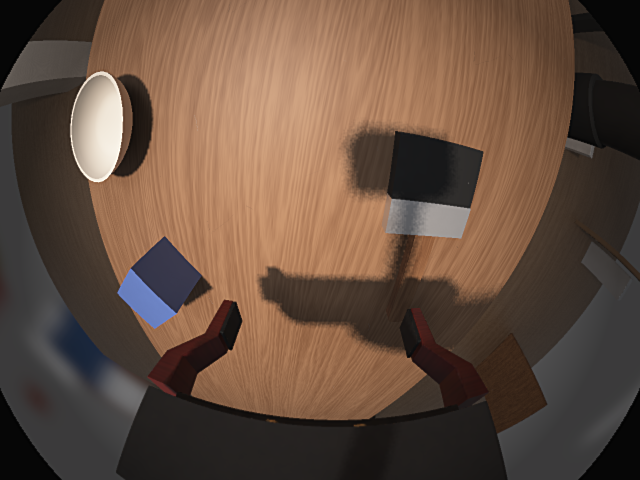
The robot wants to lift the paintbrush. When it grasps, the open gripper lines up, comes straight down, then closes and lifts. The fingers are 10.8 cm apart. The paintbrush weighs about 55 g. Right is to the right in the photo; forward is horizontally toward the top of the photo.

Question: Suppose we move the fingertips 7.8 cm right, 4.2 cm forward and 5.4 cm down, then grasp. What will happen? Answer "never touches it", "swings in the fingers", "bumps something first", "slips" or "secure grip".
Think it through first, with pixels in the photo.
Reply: Open fingertips: [356, 220] and [476, 228]
Their height above the table: 0.5 cm
Way in: clear.
The fingers overlap it by 0.8 cm from their tips.
Width at the pads: 6.6 cm
Once gripped, the pads press on it head-on.
Weight: about 55 g
Center of mass: [425, 222], 0.3 cm horizontally from the middle of where it's gripped
The pads can hold that.
Answer: secure grip
